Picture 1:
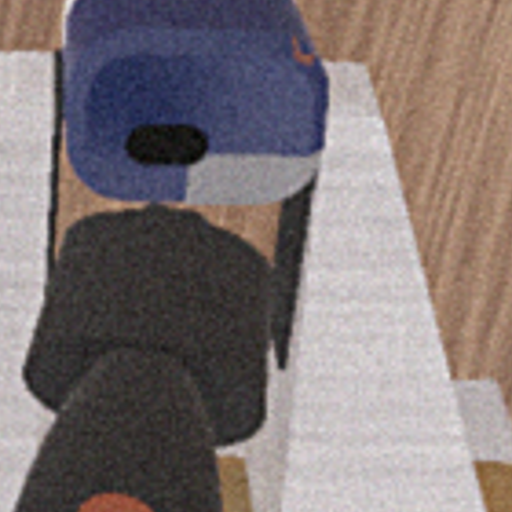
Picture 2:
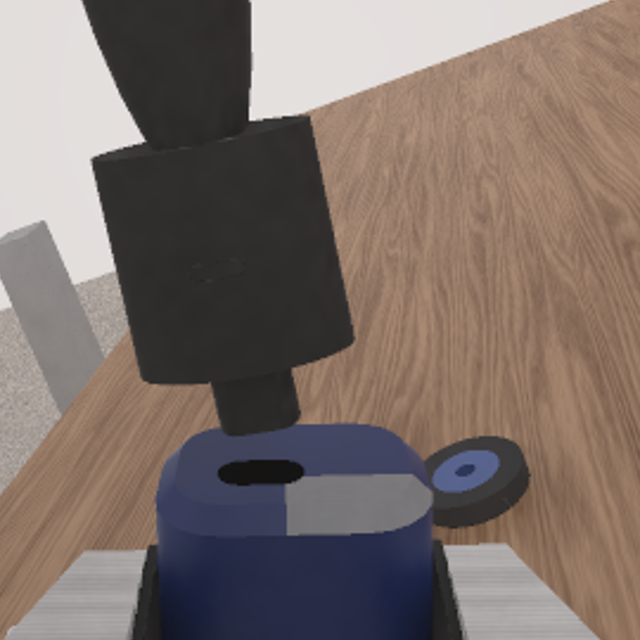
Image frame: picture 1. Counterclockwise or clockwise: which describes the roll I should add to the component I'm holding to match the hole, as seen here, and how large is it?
Counterclockwise, 5°.
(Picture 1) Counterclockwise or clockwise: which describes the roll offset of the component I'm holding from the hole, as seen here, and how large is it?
Clockwise, 5°.
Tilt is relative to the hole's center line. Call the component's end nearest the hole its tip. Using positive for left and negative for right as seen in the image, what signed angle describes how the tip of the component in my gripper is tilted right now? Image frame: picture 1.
-10°
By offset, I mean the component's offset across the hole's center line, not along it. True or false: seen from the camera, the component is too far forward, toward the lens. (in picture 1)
False
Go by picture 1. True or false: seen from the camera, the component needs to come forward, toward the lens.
True
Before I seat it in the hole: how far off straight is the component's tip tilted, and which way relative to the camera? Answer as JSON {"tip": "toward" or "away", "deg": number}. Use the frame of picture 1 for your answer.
{"tip": "away", "deg": 2}
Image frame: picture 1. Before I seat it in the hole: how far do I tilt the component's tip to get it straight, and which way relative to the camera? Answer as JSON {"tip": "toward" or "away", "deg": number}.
{"tip": "toward", "deg": 2}
